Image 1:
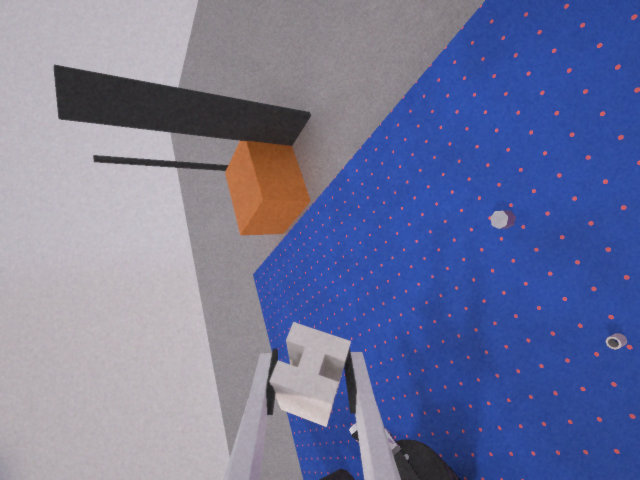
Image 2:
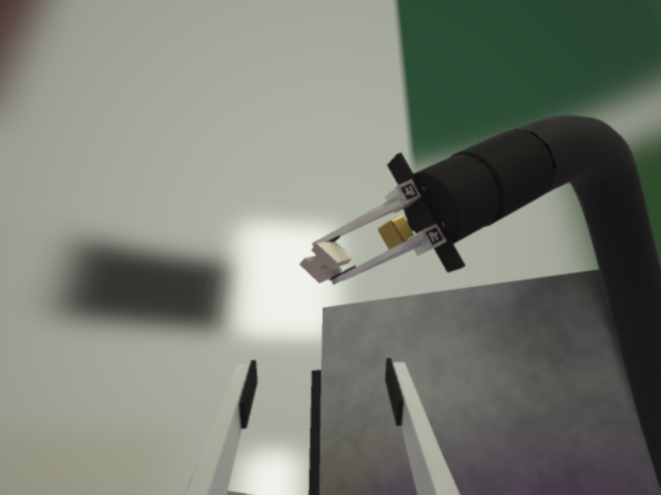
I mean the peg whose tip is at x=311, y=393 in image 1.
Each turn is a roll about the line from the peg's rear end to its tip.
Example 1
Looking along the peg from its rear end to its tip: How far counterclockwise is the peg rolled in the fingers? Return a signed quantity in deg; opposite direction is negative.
-20
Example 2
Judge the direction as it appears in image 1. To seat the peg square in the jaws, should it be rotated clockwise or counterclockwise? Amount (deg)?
20° counterclockwise
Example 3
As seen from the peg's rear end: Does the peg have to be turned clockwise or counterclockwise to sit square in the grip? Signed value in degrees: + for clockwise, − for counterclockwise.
-20
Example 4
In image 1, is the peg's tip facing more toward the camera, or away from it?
away
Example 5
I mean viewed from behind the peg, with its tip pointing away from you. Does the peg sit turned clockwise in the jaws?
yes
